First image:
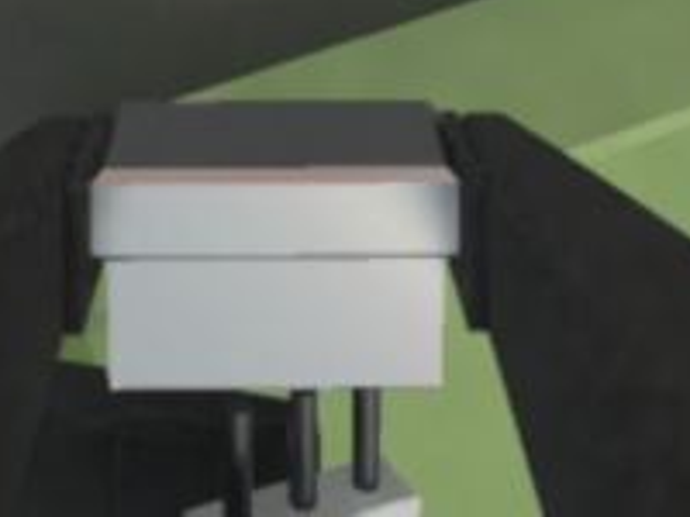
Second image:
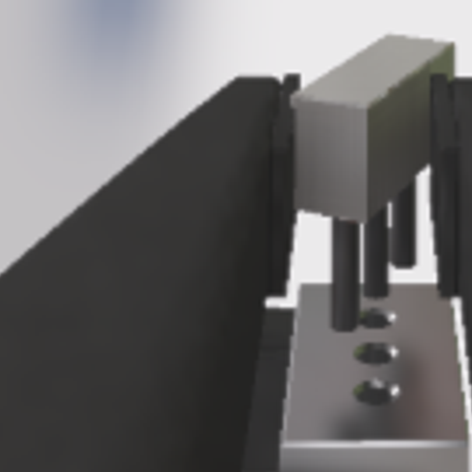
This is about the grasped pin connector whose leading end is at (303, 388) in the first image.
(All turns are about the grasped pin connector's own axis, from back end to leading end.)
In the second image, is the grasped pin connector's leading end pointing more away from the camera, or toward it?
away
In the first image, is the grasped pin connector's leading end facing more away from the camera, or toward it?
toward
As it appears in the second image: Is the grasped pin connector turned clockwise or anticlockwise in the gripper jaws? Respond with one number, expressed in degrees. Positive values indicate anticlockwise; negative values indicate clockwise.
-25
